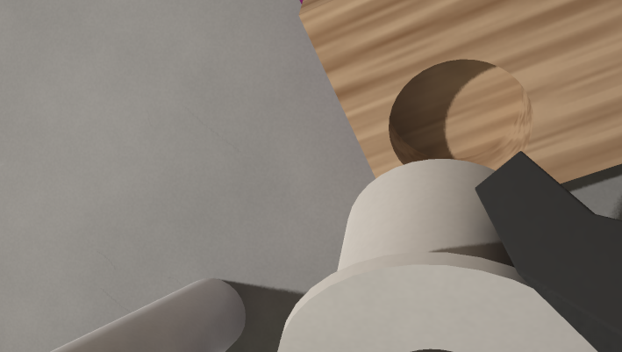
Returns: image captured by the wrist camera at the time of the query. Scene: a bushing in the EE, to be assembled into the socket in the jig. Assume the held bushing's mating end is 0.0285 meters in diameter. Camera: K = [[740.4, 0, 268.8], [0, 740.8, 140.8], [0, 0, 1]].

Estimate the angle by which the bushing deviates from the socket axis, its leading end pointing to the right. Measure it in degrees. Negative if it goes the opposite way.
7.3
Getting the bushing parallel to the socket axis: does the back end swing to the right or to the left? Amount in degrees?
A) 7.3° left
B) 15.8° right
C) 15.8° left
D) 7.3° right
D
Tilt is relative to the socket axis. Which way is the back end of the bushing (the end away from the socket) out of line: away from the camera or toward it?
Away from the camera
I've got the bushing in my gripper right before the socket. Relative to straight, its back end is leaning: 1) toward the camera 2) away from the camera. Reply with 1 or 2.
2
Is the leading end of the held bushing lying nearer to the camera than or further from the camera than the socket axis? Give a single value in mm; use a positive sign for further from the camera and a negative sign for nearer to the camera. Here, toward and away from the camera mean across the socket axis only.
-5.2
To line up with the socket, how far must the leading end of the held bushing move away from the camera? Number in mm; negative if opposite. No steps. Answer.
5.2
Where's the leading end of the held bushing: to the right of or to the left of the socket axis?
left
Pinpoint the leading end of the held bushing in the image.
[443, 240]
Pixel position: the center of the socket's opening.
[460, 126]
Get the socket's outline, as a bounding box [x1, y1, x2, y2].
[388, 59, 533, 187]
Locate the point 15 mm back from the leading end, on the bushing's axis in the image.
[441, 314]
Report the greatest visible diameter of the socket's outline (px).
145 px
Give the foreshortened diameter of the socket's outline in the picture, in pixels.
127 px
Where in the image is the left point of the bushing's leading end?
[349, 248]
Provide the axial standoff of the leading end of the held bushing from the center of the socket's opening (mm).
47.2 mm
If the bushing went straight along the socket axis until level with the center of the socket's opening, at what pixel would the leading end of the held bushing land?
[422, 110]
